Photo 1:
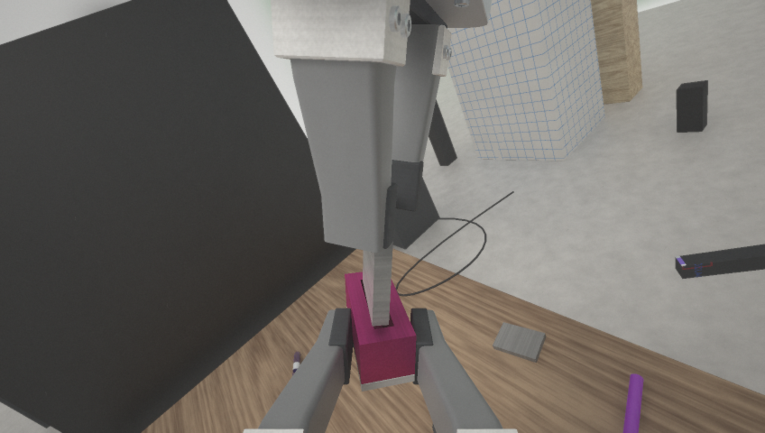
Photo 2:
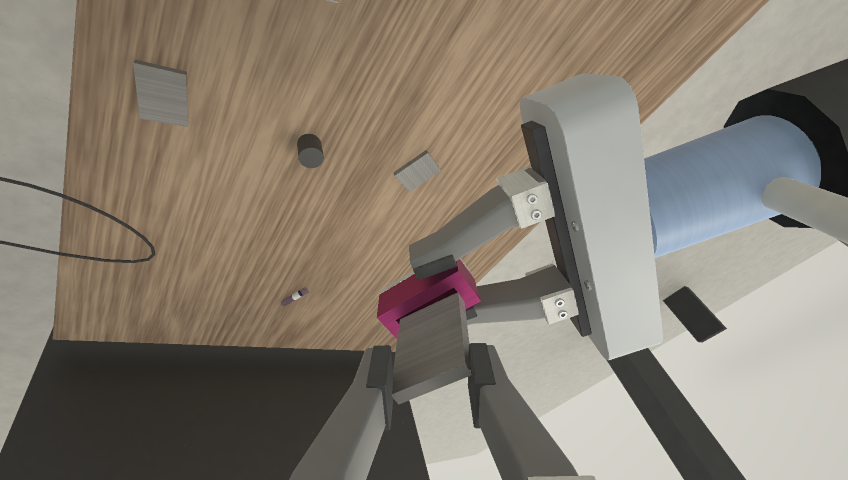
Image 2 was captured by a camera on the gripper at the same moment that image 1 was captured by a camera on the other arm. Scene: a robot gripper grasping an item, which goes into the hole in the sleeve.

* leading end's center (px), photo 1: x=374, y=300
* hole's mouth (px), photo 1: x=375, y=300
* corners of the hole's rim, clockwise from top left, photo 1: x=360, y=279, x=376, y=277, x=394, y=326, x=374, y=329
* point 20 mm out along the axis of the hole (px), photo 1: x=374, y=260
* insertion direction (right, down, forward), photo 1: [0.01, 0.92, 0.39]
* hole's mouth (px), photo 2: x=428, y=309
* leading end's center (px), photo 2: x=431, y=310
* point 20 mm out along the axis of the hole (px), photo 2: x=430, y=337
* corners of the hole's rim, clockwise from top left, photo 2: x=395, y=320, x=453, y=287, x=462, y=298, x=404, y=330
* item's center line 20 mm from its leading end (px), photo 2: x=431, y=337
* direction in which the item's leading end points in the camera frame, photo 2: [0.03, -0.44, 0.90]
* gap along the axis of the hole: 1 mm
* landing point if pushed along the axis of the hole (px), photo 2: x=431, y=309
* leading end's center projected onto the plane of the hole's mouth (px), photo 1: x=374, y=302
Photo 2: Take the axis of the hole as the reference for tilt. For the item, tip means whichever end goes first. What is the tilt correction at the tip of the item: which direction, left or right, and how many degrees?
Left, 4°
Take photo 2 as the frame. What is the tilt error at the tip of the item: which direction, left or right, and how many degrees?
Right, 4°
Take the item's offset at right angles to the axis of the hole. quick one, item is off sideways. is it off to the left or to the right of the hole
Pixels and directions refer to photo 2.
to the right
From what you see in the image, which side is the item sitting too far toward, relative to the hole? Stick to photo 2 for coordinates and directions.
The right
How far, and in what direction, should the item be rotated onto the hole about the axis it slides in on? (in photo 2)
3 degrees counterclockwise
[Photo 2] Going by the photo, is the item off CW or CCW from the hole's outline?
It's off 3° CW.
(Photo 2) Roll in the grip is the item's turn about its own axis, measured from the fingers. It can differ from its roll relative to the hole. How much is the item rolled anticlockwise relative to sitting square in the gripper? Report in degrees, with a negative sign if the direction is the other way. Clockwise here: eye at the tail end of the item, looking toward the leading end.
29
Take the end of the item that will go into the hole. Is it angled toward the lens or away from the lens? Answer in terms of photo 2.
Away from the lens
